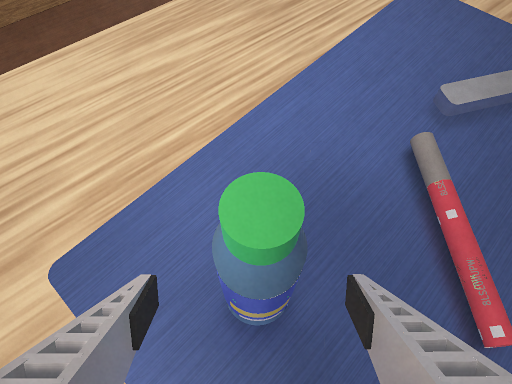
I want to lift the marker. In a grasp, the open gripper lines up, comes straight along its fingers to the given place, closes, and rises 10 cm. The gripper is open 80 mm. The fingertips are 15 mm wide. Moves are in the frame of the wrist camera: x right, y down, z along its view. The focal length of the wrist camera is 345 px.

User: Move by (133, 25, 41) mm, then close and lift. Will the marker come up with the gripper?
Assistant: Yes.
